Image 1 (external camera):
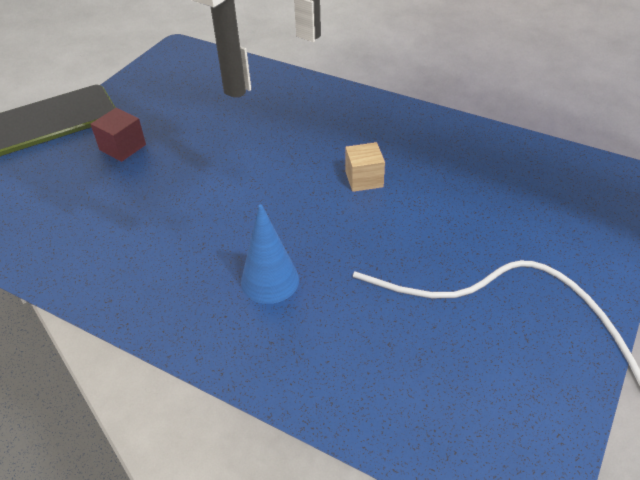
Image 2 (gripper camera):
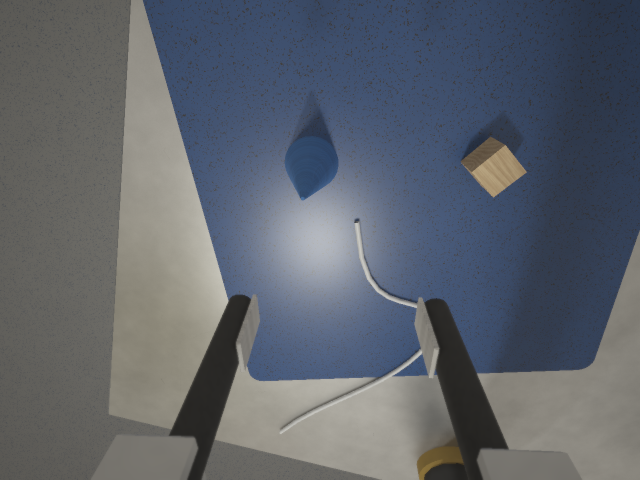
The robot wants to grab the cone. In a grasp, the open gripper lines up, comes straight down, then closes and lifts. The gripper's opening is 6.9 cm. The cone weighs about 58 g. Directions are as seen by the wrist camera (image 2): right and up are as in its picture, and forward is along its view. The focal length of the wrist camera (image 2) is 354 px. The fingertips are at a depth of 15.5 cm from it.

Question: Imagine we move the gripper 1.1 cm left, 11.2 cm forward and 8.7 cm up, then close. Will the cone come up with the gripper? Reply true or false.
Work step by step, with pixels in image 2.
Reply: Open fingertips: (270, 164) and (361, 164)
Their height above the table: 6.6 cm
Way in: clear.
Between the pads: nothing. They close 0.3 cm to the side of it.
Answer: false

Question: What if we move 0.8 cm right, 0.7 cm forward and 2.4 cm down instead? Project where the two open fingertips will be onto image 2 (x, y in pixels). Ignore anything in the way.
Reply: (278, 356) and (429, 360)

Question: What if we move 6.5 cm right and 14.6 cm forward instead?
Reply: (364, 275) and (446, 276)

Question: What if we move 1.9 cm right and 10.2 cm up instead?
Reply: (301, 78) and (460, 76)

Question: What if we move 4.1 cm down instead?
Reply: (258, 400) and (416, 405)
